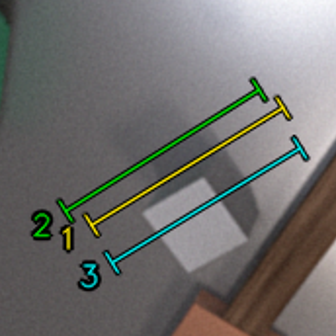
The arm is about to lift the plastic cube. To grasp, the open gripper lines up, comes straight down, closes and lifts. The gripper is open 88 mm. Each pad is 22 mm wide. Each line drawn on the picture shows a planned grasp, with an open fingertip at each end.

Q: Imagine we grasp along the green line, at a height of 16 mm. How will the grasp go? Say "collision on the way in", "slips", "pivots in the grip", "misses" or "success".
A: misses
